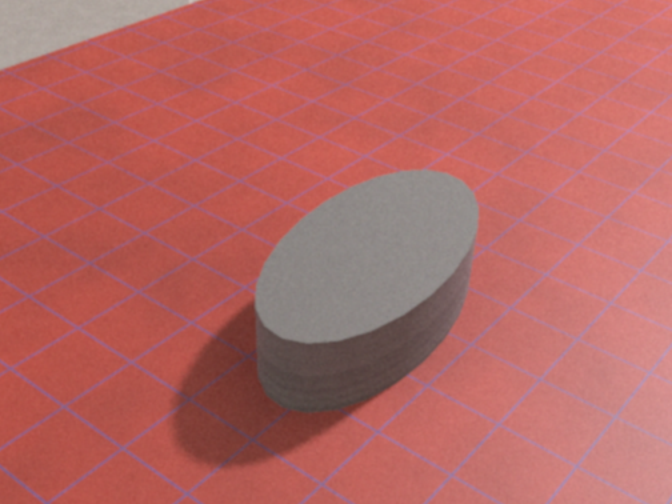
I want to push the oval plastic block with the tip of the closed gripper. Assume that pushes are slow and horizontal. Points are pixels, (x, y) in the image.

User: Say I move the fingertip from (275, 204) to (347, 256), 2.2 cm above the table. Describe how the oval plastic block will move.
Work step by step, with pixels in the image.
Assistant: In the image, it goes mostly right.
The center of mass is at (372, 278). Projected to the push's height, it's at (373, 272).
The push's line passes through the center of mass.
Pushing right, through the center of mass, slides it with almost no turn.
Answer: It slides along with almost no turn.
